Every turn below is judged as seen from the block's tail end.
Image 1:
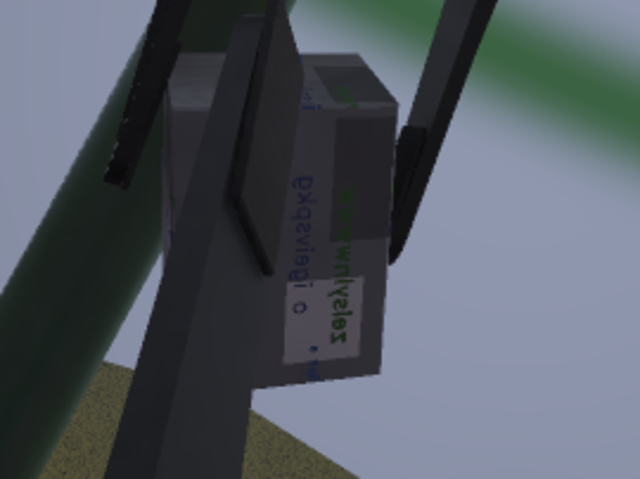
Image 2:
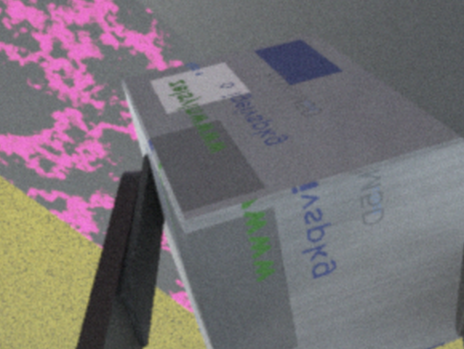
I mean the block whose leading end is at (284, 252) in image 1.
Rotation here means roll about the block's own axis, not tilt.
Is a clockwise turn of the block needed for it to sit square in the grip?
no

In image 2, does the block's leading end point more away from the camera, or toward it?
toward
